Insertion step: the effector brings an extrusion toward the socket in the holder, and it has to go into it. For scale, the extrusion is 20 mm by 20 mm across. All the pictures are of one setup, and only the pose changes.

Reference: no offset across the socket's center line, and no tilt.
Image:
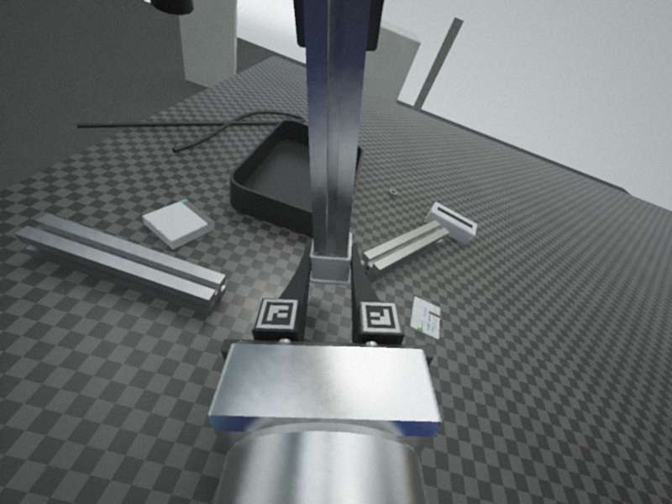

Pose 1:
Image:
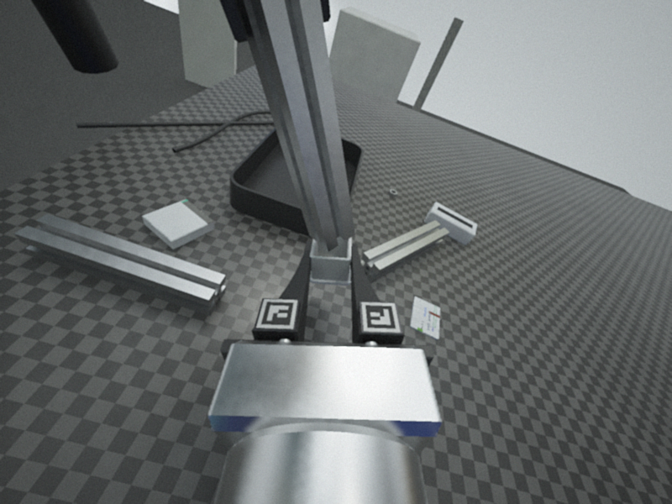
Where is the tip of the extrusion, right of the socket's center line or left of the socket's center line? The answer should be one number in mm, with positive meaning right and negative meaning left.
0.0
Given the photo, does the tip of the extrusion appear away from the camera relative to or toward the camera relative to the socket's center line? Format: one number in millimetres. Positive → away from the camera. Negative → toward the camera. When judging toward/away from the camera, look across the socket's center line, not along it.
-0.2
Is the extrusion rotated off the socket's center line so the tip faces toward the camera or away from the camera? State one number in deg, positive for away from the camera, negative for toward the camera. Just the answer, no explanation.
0
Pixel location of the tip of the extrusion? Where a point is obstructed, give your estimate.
(332, 235)
